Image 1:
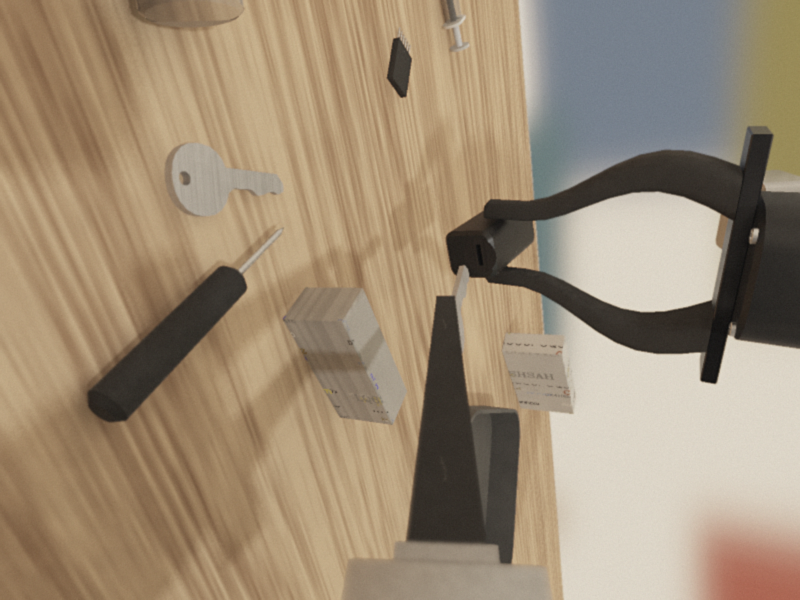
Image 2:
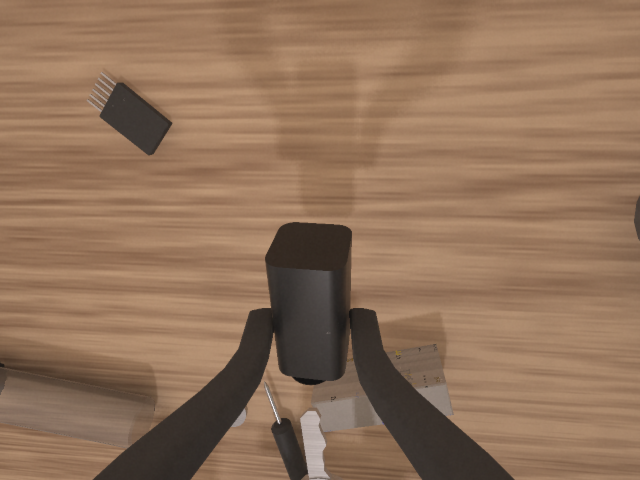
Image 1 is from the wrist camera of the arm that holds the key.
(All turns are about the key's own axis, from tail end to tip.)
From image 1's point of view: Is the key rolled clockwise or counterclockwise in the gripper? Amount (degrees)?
14° counterclockwise
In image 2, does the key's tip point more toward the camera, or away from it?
Toward
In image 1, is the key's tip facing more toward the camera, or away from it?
Away
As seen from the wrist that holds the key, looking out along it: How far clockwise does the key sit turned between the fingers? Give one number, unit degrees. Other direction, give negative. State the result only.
-14
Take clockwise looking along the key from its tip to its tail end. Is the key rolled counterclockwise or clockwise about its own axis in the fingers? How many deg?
14° clockwise
